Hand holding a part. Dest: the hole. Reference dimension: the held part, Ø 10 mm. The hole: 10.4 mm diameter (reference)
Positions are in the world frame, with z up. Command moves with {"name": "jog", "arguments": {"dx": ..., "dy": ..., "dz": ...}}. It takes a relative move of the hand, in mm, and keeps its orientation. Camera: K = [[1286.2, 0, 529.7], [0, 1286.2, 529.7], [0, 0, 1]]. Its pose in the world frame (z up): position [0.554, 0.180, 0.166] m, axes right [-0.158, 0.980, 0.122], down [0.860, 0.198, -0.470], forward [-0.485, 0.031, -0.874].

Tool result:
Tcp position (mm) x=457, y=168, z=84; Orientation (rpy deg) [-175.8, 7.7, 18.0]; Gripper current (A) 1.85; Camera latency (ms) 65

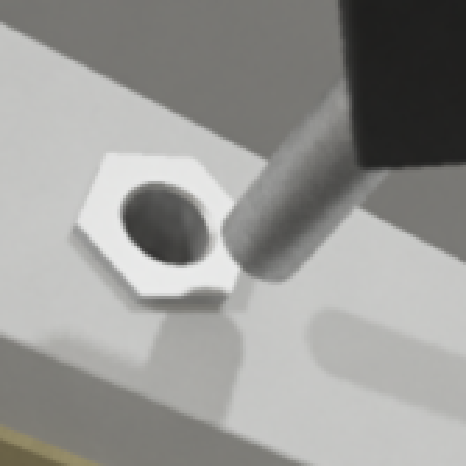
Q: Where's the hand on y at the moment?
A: 168 mm
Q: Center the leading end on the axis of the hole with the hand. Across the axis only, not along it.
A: {"name": "jog", "arguments": {"dx": -4, "dy": -9, "dz": 4}}
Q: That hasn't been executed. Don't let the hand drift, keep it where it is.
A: {"name": "jog", "arguments": {"dx": 0, "dy": 0, "dz": 0}}
